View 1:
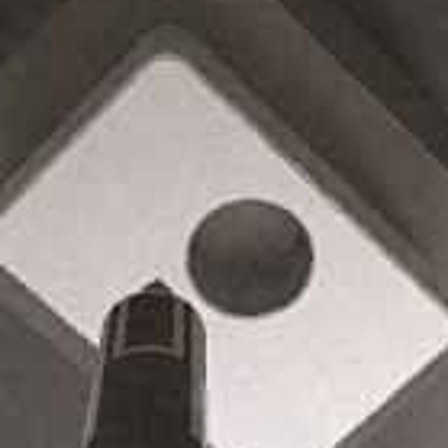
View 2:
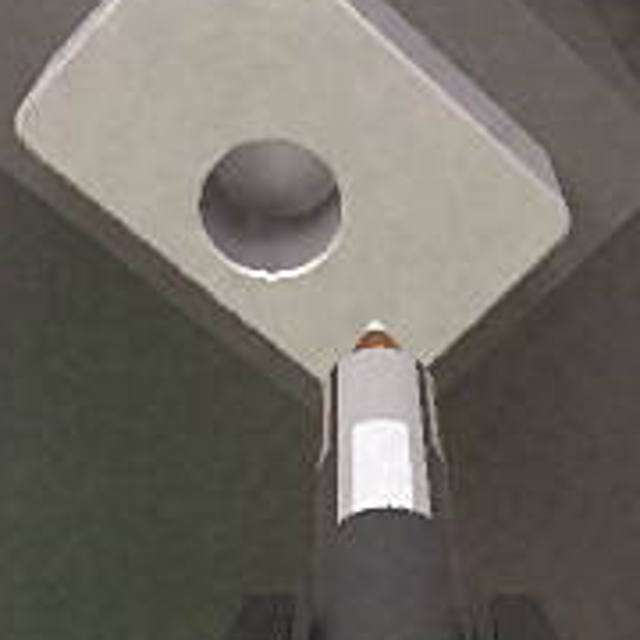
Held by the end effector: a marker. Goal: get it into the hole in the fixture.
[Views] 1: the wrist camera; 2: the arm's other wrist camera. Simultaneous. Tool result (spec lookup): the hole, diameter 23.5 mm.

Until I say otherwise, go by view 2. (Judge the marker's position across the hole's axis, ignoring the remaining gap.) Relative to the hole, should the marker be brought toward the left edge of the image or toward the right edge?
It should be brought toward the left edge.

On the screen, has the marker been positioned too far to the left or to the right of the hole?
It has been positioned too far to the right.

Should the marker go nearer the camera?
Yes

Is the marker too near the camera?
No
